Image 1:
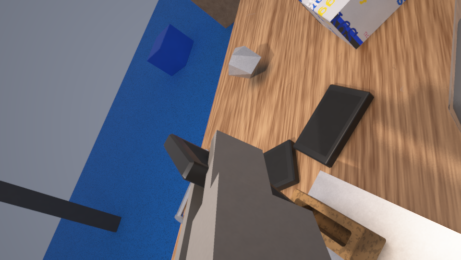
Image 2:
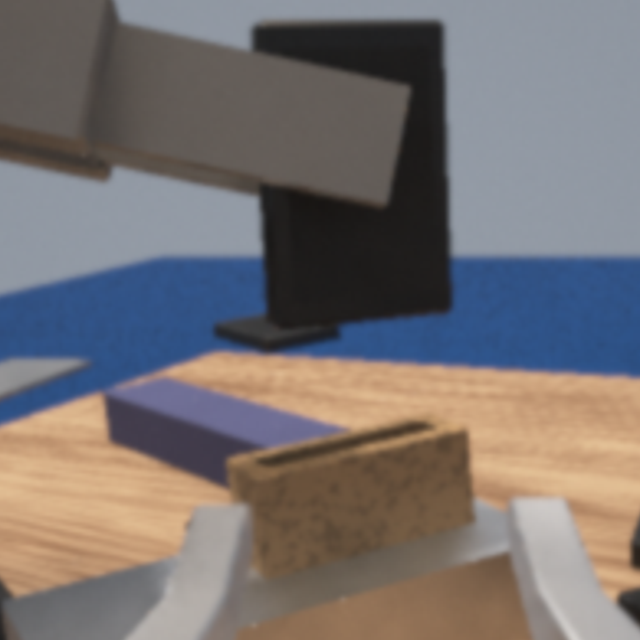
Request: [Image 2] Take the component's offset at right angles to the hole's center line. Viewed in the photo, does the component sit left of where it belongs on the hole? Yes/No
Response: No
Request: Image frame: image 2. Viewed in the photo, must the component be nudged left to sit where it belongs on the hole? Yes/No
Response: Yes
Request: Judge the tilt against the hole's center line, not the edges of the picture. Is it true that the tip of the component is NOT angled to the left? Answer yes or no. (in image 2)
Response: no
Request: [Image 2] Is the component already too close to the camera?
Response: No
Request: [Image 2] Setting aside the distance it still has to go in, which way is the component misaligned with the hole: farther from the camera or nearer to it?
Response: Farther
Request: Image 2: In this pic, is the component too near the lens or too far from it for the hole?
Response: Too far
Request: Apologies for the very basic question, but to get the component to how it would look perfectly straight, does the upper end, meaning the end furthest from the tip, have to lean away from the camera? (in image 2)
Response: No
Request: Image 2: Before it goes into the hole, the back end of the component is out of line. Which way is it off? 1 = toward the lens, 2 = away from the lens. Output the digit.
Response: 2
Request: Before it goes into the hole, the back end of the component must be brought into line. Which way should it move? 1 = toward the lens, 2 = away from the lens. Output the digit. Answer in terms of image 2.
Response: 1
